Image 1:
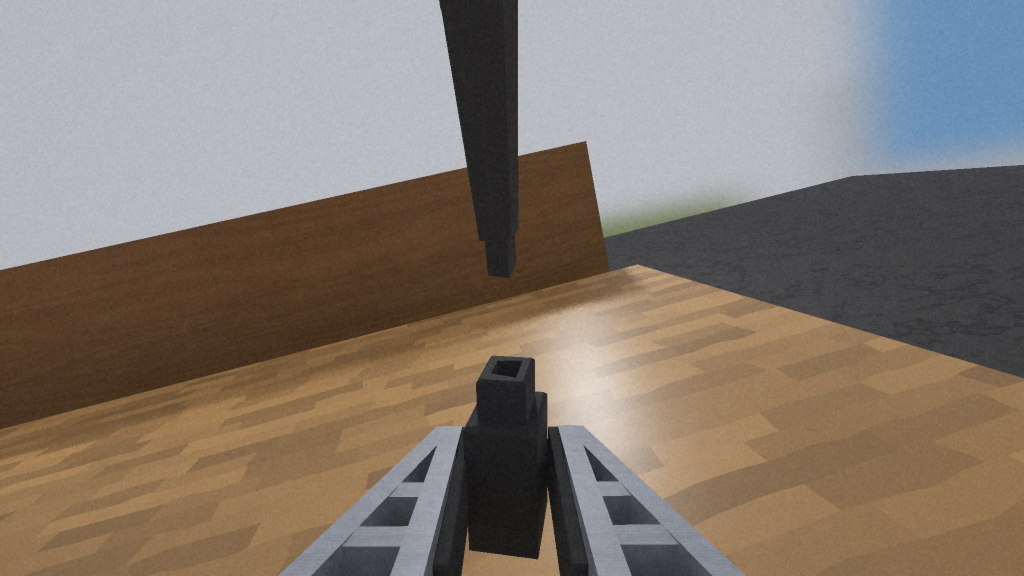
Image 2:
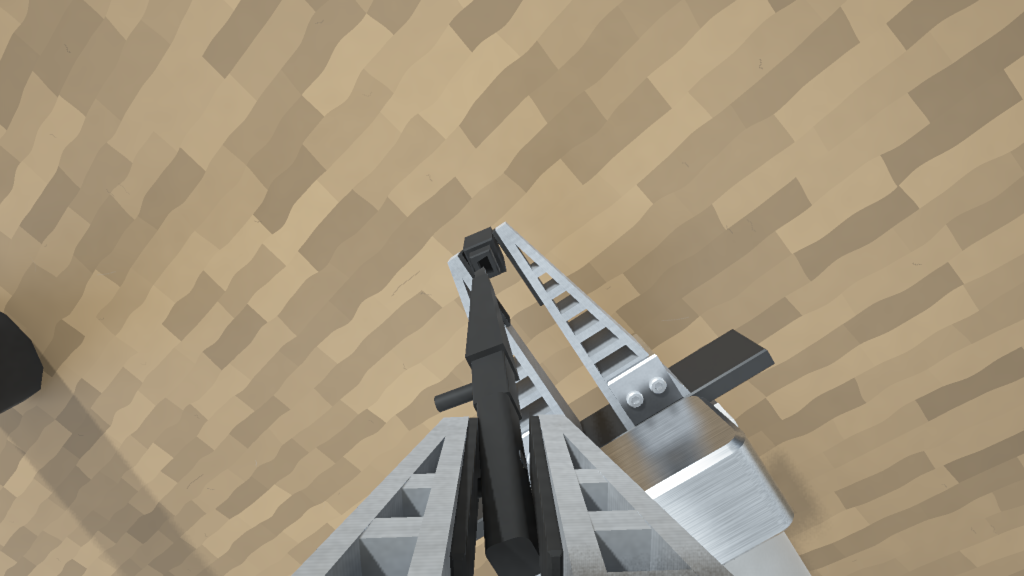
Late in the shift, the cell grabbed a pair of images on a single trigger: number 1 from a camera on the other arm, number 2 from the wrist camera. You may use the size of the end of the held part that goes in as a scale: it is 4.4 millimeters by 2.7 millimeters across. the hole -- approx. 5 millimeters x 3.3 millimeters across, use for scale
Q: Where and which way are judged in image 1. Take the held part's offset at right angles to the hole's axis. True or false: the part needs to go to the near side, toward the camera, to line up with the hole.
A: True
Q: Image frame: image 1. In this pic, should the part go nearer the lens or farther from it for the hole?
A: Nearer
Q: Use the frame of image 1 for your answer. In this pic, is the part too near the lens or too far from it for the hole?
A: Too far
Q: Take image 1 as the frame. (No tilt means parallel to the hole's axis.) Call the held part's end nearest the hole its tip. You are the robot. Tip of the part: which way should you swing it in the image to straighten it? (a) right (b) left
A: b
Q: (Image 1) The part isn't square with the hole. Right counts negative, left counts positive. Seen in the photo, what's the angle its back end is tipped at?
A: 3°
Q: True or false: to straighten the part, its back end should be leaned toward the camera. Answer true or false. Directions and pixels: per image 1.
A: false
